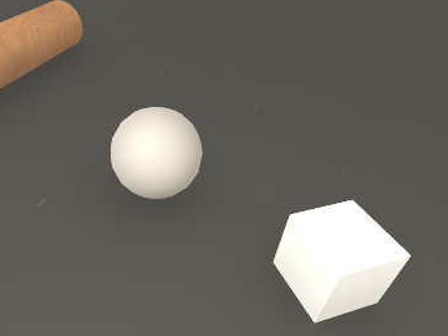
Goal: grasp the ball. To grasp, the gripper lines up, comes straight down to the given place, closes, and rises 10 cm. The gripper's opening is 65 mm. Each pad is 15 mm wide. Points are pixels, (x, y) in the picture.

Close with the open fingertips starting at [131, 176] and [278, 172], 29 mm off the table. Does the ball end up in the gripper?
No.
